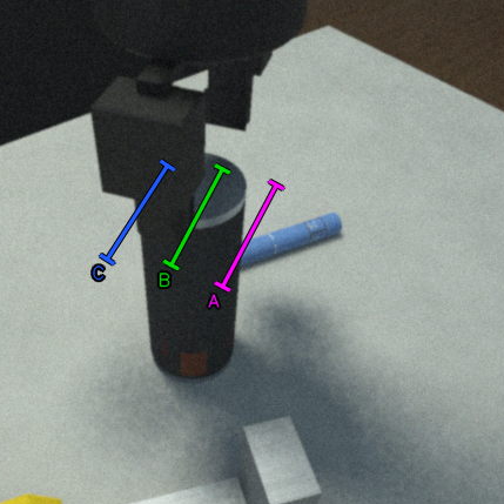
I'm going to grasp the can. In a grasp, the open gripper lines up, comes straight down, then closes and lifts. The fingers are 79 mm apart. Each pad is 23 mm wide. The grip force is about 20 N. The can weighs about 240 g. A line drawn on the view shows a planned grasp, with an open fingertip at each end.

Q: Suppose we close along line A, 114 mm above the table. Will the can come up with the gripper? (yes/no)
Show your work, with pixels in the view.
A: Open fingertips: [222, 286] and [276, 185]
Way in: clear.
The fingers overlap it by 20 mm from their tips.
They only catch its edge, so the first finger pushes it aside.
Answer: no
